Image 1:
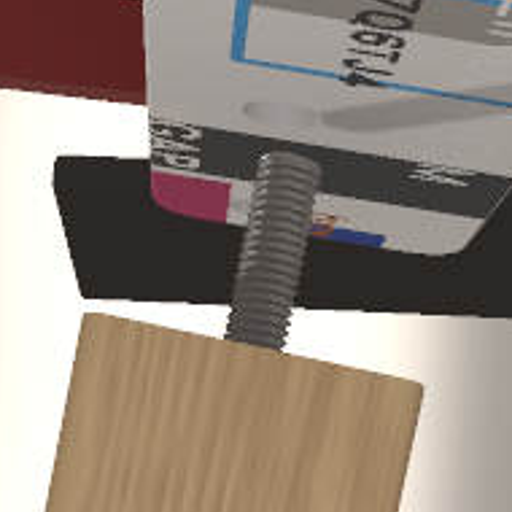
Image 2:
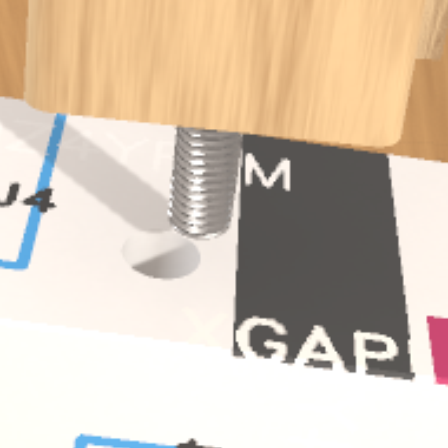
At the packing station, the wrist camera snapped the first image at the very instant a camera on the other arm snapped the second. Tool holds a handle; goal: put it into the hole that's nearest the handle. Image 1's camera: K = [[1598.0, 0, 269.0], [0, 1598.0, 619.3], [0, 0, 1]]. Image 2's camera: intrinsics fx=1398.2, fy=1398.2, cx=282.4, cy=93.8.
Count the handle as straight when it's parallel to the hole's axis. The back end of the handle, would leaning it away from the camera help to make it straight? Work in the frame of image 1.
Yes

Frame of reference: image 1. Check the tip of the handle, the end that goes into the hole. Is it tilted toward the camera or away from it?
Away from it

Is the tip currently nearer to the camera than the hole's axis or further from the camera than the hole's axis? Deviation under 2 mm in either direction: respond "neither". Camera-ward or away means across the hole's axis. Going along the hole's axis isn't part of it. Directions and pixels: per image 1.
Further

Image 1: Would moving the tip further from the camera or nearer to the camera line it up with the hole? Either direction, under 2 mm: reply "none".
Nearer

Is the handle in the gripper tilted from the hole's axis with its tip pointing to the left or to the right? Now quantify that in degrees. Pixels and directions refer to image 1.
3 degrees right

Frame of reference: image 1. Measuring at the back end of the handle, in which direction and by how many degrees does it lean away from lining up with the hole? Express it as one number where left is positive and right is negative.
+3°

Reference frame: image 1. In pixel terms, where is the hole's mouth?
[282, 115]

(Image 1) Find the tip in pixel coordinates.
[291, 163]

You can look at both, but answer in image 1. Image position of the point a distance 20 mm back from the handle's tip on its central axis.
[247, 374]

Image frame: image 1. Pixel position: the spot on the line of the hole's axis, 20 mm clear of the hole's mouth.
[250, 335]

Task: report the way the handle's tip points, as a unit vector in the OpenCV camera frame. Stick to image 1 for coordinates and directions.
[0.20, -0.98, 0.06]

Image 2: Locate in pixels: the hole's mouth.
[161, 254]

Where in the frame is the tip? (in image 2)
[199, 220]

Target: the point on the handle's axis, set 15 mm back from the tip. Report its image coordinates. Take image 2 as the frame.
[215, 85]

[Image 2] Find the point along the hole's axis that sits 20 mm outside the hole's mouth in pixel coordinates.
[191, 68]

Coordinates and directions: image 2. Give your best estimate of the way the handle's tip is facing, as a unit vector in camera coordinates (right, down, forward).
[-0.12, 0.83, 0.55]

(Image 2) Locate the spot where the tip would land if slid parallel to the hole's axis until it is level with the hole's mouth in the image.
[194, 248]

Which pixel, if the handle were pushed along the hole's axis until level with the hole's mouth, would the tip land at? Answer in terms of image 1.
[296, 128]
